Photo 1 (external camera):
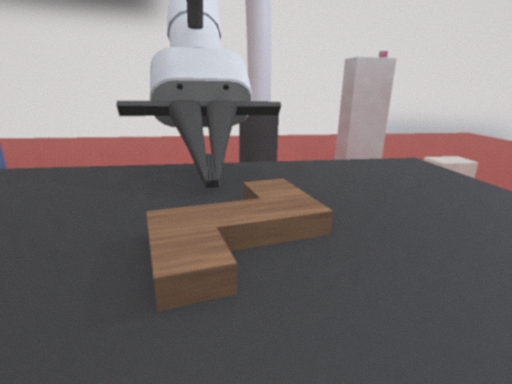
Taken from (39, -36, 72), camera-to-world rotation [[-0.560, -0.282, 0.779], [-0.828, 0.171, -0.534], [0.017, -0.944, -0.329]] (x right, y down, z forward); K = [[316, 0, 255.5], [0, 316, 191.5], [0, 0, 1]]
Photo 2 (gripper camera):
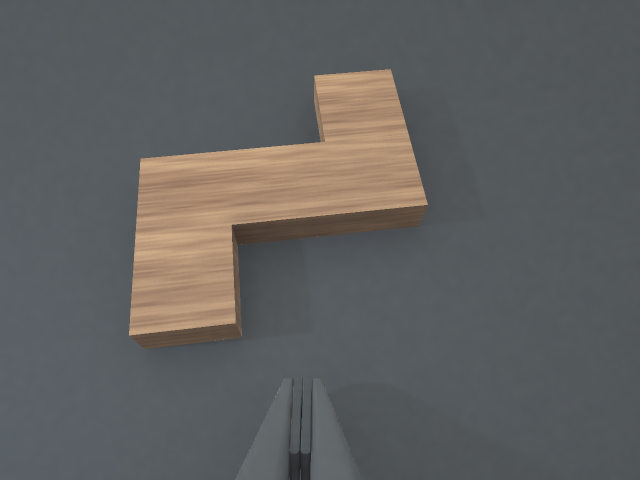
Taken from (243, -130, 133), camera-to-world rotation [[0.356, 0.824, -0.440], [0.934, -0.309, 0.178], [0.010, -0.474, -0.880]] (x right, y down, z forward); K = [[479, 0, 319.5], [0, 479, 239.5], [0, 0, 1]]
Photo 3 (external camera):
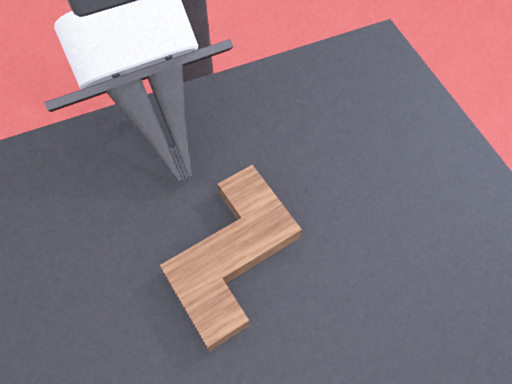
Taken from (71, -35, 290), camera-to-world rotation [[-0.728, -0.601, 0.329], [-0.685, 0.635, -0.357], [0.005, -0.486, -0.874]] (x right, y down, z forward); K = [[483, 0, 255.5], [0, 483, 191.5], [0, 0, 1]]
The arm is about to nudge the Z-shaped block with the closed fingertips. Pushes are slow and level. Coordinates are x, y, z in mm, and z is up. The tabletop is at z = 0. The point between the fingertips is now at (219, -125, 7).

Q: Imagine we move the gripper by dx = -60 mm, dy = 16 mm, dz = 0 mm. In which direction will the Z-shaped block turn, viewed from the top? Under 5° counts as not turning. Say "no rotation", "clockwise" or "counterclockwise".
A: no rotation

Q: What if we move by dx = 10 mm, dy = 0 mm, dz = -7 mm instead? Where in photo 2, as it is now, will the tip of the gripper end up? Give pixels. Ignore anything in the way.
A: (316, 430)
